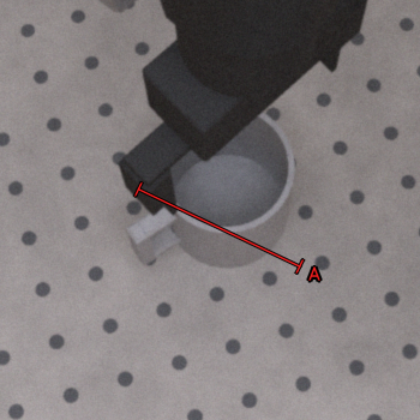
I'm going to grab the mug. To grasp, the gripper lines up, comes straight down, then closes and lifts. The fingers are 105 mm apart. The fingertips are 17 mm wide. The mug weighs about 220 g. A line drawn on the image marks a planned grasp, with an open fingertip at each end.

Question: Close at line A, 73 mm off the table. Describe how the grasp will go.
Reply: It's held firmly, and lifts cleanly.
